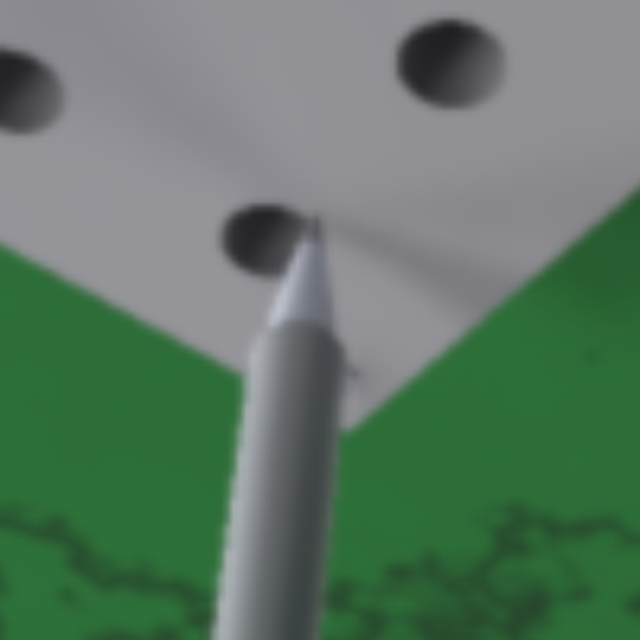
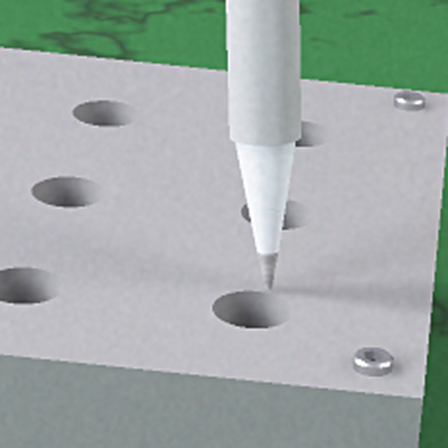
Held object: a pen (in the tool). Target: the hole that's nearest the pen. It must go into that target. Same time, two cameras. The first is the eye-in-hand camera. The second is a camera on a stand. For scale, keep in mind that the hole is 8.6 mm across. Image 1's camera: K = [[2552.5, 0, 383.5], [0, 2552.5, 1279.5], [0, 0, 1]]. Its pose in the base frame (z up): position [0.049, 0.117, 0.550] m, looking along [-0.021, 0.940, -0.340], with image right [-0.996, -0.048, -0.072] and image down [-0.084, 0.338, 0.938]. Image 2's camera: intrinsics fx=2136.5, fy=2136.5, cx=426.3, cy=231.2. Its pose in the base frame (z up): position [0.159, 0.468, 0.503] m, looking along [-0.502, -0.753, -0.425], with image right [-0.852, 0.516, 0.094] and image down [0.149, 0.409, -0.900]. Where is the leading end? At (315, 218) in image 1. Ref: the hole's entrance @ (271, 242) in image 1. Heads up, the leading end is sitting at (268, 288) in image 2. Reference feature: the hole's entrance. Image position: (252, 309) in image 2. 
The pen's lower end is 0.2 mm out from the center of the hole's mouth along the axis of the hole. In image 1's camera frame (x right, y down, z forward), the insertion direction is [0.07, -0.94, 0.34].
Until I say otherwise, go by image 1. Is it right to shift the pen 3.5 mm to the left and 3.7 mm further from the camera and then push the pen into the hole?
No. Tilt the pen's tail end 10° further from the camera, pivoting on its leading end. Then make that move, and push it straight in.
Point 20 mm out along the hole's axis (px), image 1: (249, 439)
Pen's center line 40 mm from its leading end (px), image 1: (274, 570)
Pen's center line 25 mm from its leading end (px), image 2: (264, 63)
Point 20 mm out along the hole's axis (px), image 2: (264, 137)
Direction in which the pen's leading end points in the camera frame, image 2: [0.00, 0.96, 0.29]
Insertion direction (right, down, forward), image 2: [-0.09, 0.90, 0.43]
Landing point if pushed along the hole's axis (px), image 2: (268, 289)
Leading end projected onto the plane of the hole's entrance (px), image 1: (316, 216)
